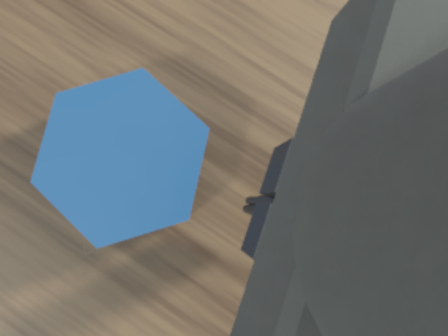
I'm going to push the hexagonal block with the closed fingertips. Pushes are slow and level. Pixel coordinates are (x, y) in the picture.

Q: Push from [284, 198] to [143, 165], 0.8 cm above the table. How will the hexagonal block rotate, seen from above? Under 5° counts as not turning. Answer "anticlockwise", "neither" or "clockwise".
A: neither
